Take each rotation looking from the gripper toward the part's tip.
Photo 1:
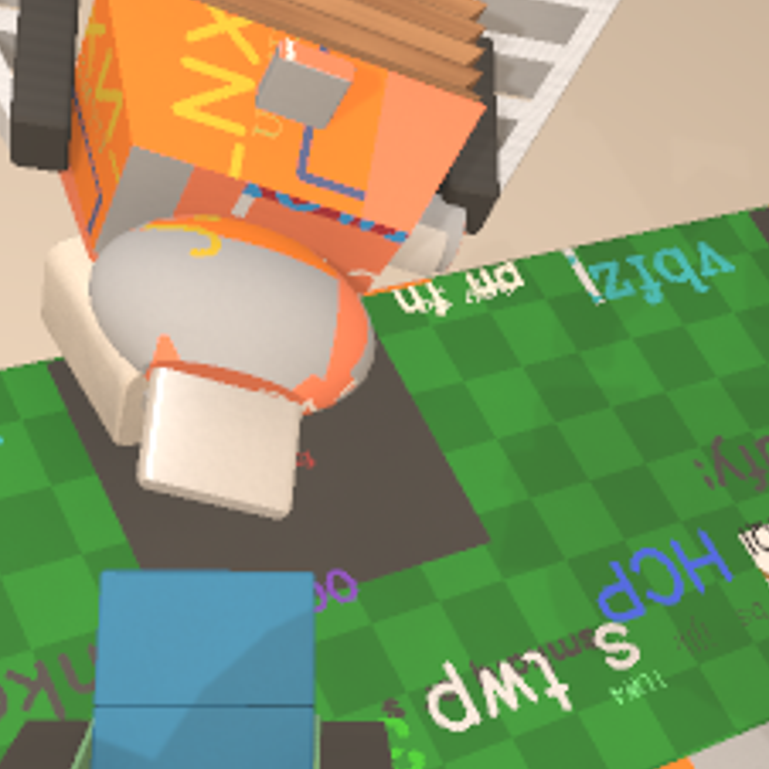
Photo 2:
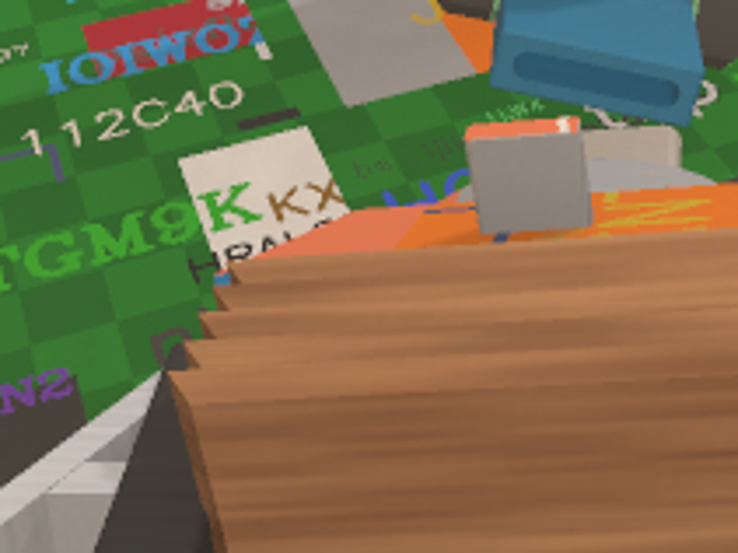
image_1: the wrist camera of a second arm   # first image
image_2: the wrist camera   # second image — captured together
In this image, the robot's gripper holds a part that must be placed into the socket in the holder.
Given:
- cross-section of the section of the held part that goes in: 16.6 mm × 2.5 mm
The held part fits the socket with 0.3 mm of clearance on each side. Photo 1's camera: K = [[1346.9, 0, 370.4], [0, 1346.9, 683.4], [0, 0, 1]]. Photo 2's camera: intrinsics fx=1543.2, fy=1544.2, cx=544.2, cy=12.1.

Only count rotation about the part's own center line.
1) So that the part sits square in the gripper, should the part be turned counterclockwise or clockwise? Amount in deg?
clockwise, 8°
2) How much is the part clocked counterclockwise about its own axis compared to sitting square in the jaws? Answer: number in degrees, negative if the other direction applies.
8
